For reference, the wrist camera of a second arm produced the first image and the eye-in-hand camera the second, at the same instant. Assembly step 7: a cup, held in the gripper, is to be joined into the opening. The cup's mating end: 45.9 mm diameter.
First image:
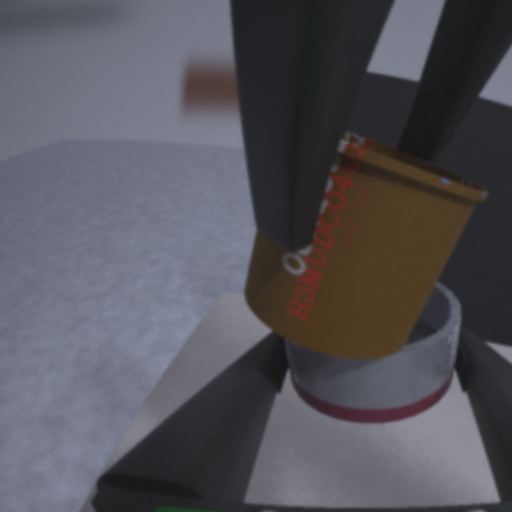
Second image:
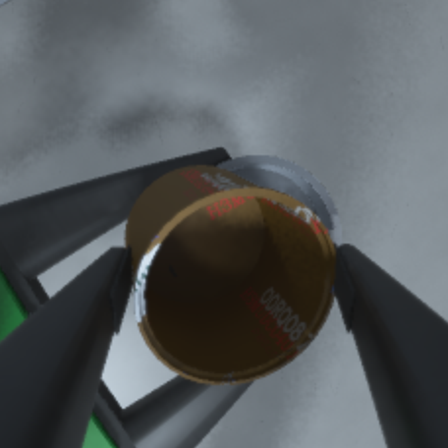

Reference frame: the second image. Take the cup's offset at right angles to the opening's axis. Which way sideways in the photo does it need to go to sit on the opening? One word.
right
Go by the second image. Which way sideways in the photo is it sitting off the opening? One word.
left
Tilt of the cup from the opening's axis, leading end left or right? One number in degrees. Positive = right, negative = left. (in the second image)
-13
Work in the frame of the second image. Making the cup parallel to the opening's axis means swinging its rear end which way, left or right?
Left
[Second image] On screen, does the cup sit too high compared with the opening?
Yes
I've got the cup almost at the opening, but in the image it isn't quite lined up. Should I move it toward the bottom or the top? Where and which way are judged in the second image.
bottom
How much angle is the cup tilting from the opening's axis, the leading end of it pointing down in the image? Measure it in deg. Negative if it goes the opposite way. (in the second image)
-16
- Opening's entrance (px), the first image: (371, 303)
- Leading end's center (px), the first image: (327, 307)
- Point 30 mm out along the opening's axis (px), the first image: (370, 210)
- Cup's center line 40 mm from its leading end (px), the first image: (379, 164)
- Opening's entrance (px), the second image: (259, 239)
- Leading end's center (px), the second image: (197, 237)
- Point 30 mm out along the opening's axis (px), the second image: (273, 245)
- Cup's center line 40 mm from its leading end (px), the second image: (236, 287)
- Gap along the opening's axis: 8.2 mm
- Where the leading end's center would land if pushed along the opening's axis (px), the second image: (196, 236)
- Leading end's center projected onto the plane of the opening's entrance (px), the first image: (329, 332)
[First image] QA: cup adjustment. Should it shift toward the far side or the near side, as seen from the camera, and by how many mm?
Far side, 16.3 mm
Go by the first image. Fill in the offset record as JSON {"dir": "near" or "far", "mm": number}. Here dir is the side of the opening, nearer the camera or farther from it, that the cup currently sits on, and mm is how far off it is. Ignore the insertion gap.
{"dir": "near", "mm": 16.3}
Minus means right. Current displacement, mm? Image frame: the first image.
12.6 mm
